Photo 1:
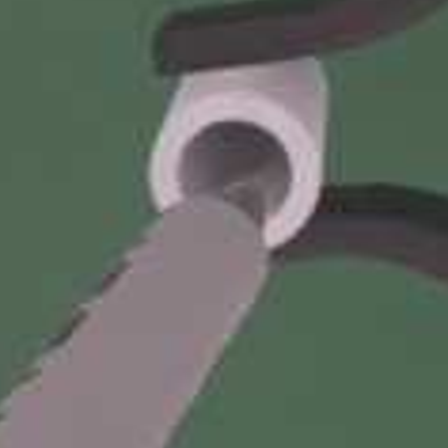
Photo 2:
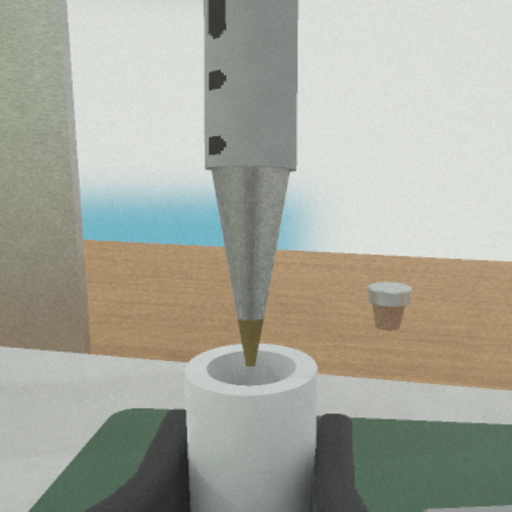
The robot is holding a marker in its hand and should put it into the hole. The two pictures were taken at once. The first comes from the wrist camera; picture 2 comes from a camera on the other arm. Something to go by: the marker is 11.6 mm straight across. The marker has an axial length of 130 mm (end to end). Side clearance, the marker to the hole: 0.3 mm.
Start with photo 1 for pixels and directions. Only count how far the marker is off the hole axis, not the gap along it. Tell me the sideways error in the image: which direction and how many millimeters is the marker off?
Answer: Right, 3 mm
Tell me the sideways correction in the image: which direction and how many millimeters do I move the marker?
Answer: Left, 3 mm
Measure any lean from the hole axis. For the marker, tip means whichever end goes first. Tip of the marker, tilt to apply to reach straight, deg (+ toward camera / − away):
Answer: -4°
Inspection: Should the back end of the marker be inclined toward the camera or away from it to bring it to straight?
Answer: The back end should be inclined 4° toward the camera.
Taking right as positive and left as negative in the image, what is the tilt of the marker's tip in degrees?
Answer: 9°
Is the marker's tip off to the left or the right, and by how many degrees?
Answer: The right, 9°
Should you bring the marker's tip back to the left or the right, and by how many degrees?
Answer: The left, 9°
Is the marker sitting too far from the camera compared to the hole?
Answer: No
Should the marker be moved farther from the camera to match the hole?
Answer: Yes
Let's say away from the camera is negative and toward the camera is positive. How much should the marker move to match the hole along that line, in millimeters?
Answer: -1 mm
